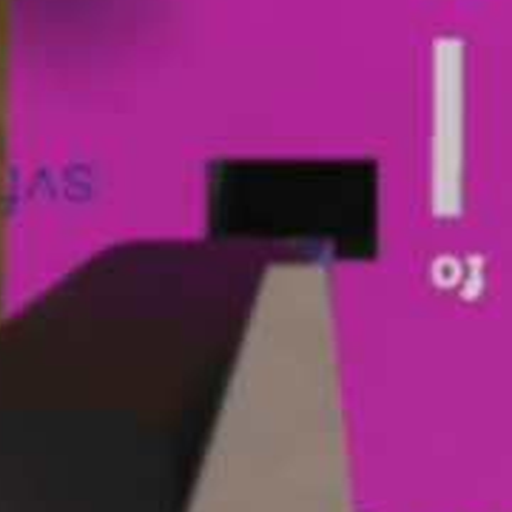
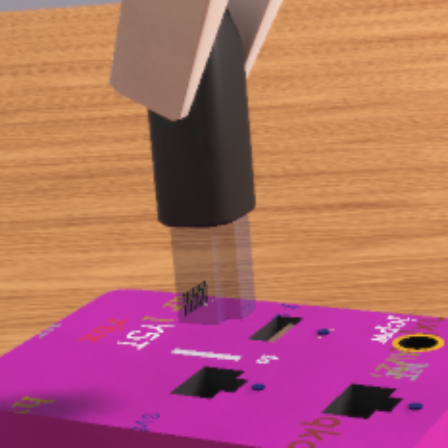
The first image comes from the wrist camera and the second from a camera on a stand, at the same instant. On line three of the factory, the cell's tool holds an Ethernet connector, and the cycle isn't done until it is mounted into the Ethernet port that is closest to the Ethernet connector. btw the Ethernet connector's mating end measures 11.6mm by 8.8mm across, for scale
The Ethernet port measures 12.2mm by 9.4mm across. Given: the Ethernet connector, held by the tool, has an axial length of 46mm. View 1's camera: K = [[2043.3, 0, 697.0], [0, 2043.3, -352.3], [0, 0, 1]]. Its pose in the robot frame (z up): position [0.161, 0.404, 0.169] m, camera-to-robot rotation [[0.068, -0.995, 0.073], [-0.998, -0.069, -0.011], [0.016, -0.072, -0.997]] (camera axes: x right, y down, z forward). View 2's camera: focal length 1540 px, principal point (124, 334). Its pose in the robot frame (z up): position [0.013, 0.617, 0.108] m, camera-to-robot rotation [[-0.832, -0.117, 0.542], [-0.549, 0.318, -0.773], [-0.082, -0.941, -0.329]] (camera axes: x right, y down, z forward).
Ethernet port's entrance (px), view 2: (207, 382)

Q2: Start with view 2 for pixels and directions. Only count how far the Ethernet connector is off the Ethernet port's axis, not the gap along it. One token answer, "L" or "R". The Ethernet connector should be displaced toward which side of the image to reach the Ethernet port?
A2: L
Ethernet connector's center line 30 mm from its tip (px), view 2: (198, 115)
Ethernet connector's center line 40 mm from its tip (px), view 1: (85, 470)
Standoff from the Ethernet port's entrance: 12 mm
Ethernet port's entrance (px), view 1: (291, 210)
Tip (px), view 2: (216, 313)
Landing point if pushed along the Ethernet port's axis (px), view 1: (276, 250)

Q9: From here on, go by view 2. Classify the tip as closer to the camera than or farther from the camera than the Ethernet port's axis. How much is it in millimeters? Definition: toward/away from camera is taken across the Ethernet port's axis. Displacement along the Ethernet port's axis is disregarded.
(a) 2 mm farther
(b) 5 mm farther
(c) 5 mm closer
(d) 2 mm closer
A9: d
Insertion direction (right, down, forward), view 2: [0.08, 0.94, 0.33]
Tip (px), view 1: (242, 290)

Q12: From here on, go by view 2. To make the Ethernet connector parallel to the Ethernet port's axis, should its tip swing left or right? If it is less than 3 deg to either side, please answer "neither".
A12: neither
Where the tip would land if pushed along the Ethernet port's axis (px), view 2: (220, 386)
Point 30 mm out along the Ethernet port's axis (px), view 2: (194, 193)

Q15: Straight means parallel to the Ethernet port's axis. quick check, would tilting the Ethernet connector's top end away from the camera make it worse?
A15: yes

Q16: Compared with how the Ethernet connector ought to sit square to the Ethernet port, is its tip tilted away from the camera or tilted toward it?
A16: Toward it
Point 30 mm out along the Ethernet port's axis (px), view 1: (193, 318)

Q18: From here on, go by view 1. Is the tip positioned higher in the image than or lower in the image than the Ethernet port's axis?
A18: Lower
